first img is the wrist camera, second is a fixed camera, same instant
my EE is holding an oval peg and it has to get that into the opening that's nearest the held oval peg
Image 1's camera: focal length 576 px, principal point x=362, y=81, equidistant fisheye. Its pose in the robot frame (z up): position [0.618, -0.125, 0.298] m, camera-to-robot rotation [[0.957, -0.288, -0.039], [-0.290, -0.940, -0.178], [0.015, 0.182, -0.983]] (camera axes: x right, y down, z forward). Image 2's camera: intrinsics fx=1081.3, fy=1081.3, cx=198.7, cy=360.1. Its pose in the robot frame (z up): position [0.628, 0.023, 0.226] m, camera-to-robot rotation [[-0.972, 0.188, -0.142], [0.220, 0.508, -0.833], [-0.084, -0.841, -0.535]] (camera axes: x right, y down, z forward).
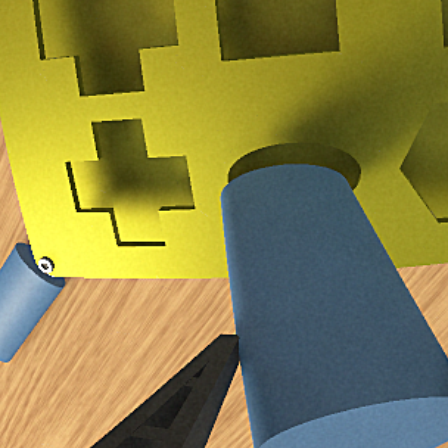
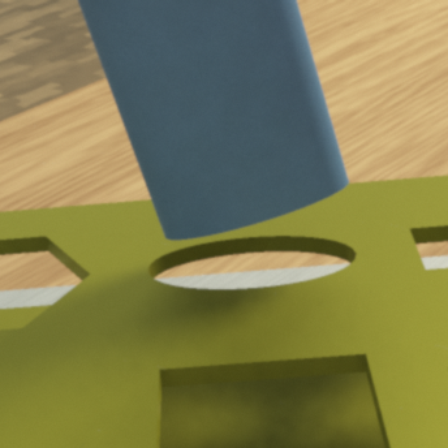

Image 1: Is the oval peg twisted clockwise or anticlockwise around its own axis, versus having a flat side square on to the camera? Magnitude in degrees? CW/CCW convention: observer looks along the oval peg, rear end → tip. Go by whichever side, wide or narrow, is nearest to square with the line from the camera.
13 degrees clockwise
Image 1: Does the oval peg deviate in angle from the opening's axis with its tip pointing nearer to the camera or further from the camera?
nearer
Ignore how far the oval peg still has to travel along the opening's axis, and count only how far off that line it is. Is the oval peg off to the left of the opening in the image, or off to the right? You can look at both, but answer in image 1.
It's off to the left.
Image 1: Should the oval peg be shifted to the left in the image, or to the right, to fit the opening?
It should be shifted to the right.
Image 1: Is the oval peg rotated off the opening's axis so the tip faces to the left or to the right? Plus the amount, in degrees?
16 degrees left
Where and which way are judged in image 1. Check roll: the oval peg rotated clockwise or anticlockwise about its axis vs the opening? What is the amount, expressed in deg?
5 degrees clockwise
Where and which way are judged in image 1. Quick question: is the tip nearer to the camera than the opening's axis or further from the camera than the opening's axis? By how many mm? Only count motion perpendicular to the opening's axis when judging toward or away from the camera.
1 mm further
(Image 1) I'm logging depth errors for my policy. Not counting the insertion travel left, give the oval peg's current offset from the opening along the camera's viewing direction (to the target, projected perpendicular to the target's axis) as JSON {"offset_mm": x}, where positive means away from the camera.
{"offset_mm": 1}
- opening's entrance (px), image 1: x=293, y=176
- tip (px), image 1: x=285, y=192
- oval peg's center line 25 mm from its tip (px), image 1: x=298, y=233
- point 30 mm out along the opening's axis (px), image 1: x=283, y=212
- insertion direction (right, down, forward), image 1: [-0.01, -0.18, 0.98]
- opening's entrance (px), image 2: x=251, y=261
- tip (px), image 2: x=255, y=209
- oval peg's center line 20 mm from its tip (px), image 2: x=226, y=120
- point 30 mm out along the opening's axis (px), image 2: x=242, y=130
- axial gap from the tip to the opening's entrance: 12 mm
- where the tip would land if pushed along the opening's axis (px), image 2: x=258, y=259
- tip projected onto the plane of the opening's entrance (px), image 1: x=289, y=179
